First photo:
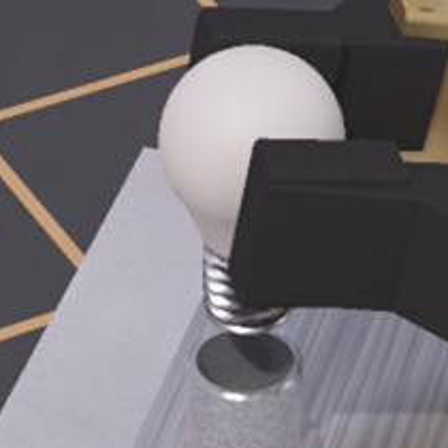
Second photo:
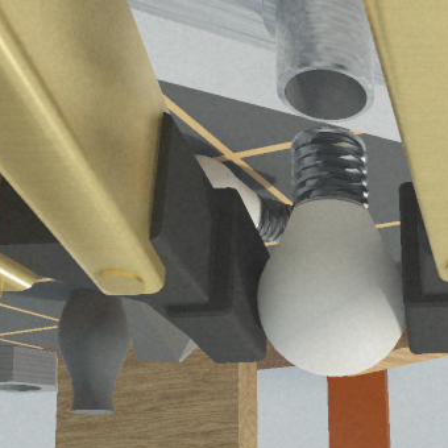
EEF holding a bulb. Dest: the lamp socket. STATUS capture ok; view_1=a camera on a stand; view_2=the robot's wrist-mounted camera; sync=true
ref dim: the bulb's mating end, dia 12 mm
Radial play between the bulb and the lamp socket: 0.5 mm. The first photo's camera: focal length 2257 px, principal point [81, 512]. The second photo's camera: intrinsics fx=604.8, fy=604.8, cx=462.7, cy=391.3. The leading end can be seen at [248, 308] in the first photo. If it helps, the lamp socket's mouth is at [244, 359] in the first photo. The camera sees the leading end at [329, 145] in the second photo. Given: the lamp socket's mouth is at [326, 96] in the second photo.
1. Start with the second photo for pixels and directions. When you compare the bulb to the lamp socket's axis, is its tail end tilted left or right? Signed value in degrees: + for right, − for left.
0
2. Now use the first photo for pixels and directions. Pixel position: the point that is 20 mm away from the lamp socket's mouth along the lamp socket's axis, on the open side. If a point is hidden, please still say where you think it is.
[246, 236]
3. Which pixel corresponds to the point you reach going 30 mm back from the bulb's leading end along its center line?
[251, 110]
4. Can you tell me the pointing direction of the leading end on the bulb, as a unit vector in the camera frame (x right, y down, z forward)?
[0.04, 0.73, 0.69]
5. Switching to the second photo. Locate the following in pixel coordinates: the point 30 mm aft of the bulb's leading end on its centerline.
[335, 329]
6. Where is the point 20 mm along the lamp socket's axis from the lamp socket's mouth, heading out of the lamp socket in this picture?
[329, 213]
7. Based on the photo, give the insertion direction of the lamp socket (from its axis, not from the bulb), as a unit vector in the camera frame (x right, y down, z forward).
[-0.06, -0.99, 0.14]
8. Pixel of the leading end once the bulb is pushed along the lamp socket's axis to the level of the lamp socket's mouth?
[327, 95]
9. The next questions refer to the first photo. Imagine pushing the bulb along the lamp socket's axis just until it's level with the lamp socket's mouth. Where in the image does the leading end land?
[247, 360]
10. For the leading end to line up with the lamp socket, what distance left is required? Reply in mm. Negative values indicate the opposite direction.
0.4
